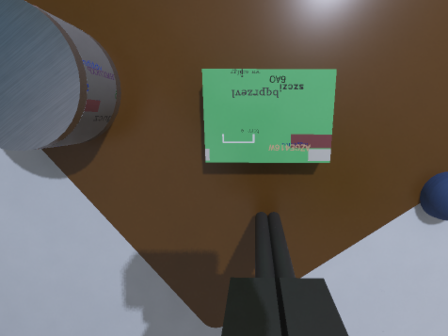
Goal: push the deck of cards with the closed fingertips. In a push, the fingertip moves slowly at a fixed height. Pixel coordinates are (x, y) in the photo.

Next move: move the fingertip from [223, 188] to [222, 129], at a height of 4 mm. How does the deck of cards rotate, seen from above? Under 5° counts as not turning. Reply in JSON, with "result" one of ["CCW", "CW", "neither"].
{"result": "CW"}
